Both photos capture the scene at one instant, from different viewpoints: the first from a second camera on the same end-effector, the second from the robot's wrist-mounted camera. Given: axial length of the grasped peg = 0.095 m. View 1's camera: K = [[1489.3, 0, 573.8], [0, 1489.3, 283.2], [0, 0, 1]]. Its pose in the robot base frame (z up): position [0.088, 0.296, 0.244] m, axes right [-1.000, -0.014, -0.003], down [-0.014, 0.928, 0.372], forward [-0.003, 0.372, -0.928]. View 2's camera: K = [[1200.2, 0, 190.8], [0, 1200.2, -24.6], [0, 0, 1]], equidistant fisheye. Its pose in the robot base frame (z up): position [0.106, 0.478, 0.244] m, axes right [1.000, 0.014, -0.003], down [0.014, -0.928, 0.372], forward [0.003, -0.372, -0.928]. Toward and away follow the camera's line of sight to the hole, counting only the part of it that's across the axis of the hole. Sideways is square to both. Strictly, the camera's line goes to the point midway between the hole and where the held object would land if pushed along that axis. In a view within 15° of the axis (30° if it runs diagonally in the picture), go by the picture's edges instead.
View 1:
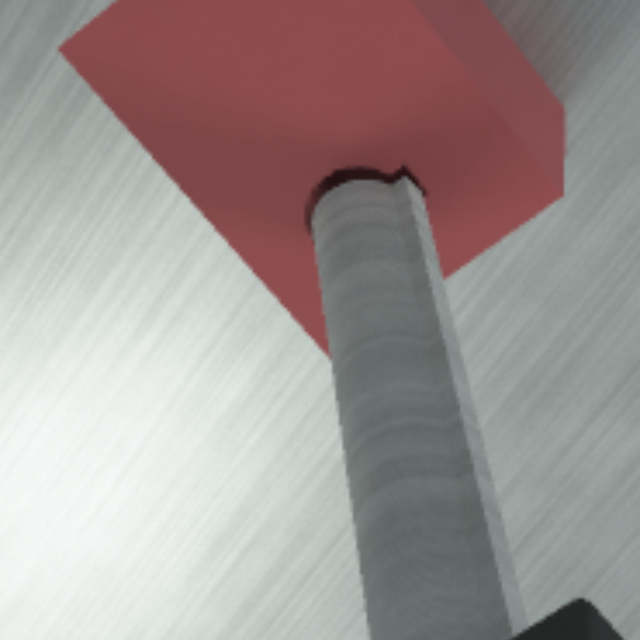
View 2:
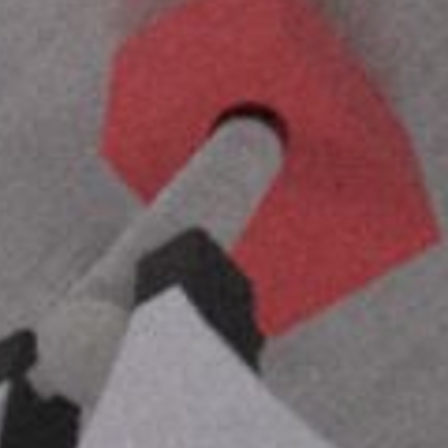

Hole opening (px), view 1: [360, 219]
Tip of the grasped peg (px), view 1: [362, 221]
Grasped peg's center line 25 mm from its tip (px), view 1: [383, 335]
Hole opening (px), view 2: [249, 138]
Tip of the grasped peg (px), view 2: [245, 154]
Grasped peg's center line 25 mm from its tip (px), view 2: [218, 190]
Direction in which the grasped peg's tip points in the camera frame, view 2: [0.22, -0.10, 0.97]
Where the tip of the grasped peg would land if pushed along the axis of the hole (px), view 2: [244, 143]
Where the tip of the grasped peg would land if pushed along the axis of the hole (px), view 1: [366, 211]
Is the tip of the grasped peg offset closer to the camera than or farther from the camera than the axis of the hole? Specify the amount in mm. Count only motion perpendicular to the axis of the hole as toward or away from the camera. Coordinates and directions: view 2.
1 mm farther
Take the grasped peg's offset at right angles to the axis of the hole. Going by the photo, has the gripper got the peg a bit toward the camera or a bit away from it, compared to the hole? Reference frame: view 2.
A bit away from the camera, 1 mm.
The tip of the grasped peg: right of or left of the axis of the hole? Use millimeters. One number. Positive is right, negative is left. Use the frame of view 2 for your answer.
-1
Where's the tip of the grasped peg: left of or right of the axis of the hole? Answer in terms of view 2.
Left
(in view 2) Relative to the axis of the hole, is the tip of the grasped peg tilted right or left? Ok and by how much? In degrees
11° right
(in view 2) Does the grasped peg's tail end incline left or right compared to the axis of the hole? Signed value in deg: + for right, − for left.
-11
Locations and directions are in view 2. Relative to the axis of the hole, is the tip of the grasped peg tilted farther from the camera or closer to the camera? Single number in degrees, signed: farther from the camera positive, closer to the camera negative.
17
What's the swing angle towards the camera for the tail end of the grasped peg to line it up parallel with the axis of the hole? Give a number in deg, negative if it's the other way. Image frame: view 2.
-17
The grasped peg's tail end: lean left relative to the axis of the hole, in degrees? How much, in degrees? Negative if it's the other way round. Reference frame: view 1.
-18
